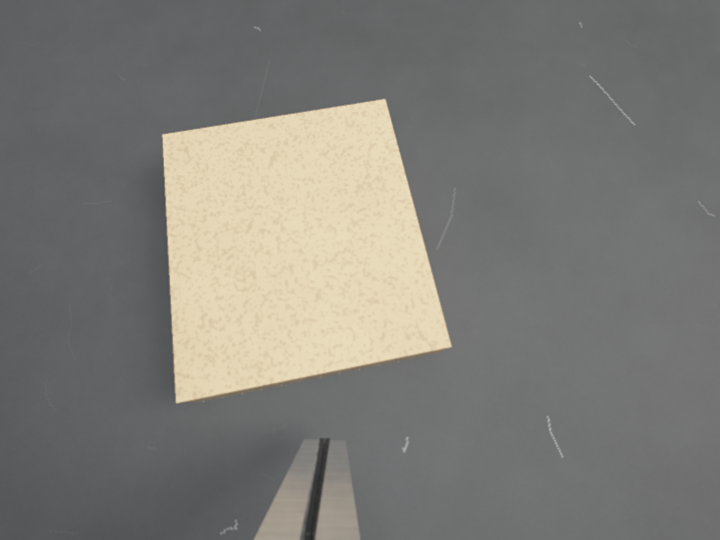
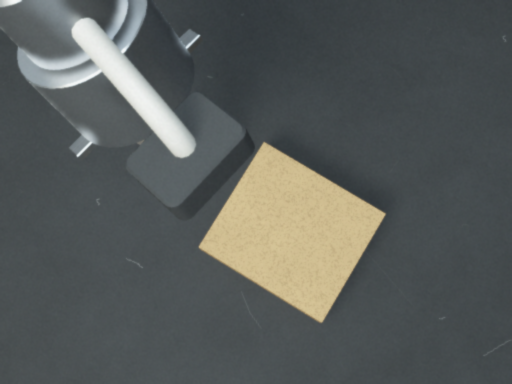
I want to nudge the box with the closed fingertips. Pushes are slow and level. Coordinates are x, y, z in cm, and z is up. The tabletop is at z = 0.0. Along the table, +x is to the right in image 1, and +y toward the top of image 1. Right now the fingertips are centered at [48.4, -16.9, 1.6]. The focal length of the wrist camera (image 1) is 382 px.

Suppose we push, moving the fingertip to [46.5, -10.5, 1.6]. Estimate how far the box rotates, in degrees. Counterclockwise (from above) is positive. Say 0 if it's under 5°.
-13
